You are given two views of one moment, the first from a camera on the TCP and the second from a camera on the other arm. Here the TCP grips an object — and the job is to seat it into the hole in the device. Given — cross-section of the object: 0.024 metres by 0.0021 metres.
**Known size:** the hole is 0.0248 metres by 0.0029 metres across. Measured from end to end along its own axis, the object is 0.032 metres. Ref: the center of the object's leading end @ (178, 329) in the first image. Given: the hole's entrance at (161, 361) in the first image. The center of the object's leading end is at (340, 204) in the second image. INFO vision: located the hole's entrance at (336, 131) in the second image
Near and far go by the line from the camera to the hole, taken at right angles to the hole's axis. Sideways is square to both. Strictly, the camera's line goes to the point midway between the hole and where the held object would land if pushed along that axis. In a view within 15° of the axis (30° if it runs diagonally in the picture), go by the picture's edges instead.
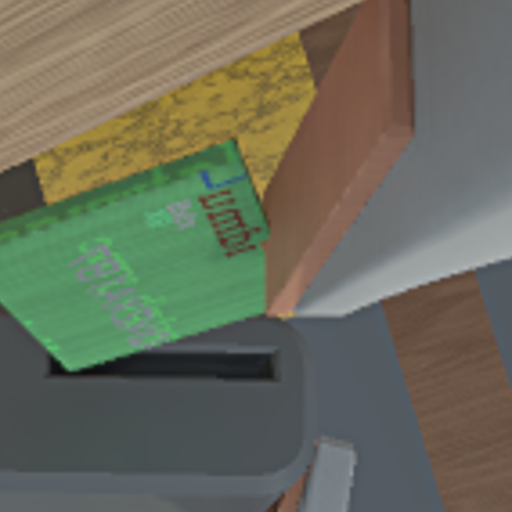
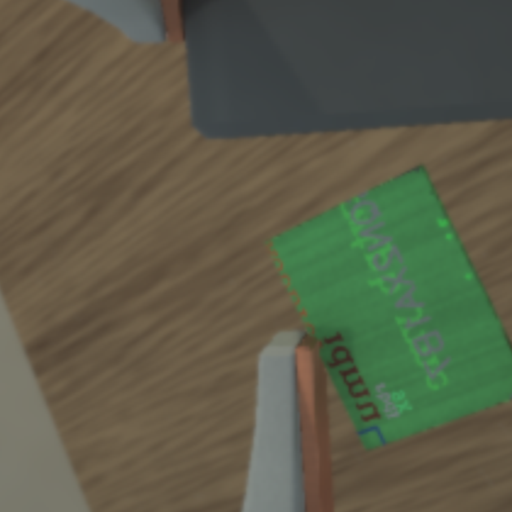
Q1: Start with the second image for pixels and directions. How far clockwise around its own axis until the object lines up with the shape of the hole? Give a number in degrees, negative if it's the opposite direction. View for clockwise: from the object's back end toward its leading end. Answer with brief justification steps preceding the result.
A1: Across its leading end, its midline runs from (266, 240) to (421, 164)
Matched to the hole, that would run from (262, 242) to (423, 163)
So it's rolled about 11° counterclockwise
Final answer: 11

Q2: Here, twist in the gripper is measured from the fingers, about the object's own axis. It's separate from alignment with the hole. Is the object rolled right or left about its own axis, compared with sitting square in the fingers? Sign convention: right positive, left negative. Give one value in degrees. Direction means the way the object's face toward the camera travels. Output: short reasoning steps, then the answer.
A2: Across its leading end, its midline runs from (266, 240) to (421, 164)
Square in the fingers, that would run from (262, 242) to (423, 163)
So it's rolled about 11° left
Final answer: -11

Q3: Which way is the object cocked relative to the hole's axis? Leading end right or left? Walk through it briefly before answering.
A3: Leading end at (340, 204)
30 mm back along its center line: (440, 407)
If it were straight, that would be at (352, 422)
The difference has a component of 87.6 px right
At about 7.51 px/mm, that's 87.6 / 7.51 = 11.7 mm
Its back end leans asin(11.7 / 30) = 23° that way, so its leading end points left
Final answer: left

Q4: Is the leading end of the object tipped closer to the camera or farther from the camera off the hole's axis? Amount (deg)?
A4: 5° farther
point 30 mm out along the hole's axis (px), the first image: (222, 242)
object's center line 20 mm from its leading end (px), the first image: (128, 256)
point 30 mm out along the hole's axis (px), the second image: (349, 353)
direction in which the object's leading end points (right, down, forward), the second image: [-0.44, -0.90, 0.03]
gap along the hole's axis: 9.7 mm
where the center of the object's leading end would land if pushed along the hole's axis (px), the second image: (336, 131)
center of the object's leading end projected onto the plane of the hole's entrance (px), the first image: (161, 362)
